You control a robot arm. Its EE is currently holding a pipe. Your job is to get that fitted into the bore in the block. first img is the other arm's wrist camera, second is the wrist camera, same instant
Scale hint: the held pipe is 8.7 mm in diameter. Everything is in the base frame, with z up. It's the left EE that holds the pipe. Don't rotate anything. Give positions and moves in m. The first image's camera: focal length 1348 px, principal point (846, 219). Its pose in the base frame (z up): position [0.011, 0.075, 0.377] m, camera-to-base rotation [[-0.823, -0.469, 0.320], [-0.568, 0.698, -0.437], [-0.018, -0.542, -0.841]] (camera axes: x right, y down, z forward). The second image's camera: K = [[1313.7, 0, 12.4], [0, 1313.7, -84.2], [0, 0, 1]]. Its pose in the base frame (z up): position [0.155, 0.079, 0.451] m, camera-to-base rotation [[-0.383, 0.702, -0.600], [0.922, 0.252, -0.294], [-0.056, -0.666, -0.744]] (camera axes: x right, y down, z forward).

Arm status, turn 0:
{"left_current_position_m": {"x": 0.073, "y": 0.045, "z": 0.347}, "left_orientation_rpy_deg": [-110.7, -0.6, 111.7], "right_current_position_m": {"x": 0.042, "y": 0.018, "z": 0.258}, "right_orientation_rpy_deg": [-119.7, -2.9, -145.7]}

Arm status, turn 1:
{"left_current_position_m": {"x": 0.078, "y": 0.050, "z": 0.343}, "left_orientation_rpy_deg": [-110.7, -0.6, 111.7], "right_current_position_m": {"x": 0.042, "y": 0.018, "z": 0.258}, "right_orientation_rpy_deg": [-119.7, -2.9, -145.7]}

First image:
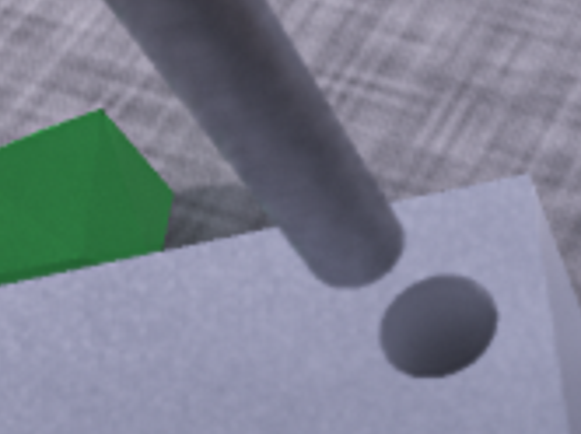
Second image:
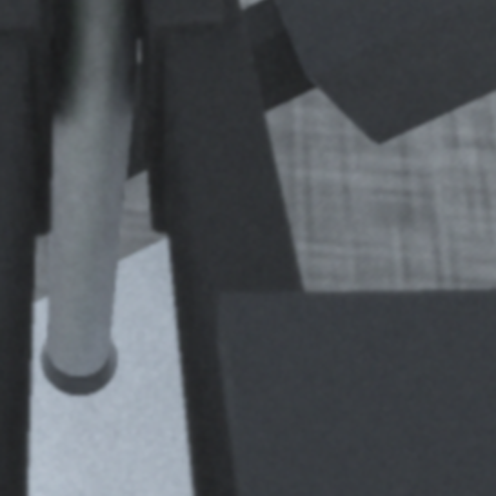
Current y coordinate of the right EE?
0.018 m

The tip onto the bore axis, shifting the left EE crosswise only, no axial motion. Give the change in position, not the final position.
{"x": -0.004, "y": -0.002, "z": 0.000}

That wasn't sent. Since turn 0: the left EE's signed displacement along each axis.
{"x": 0.005, "y": 0.005, "z": -0.004}

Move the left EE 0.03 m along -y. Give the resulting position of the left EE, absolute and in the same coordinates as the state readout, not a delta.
{"x": 0.078, "y": 0.020, "z": 0.343}

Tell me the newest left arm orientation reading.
[-110.7, -0.6, 111.7]
